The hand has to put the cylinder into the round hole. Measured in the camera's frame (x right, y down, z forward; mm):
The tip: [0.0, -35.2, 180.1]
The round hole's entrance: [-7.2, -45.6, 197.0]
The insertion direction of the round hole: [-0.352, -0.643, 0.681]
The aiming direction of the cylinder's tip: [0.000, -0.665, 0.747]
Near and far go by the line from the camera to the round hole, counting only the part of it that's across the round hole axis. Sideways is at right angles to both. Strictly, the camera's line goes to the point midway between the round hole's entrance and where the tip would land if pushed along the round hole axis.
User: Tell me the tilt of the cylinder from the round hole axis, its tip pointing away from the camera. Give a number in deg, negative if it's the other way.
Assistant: +11.7

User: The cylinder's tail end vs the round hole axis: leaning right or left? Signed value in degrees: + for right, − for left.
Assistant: -17.1

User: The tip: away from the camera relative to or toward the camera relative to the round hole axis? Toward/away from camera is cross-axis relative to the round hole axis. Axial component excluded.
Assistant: toward
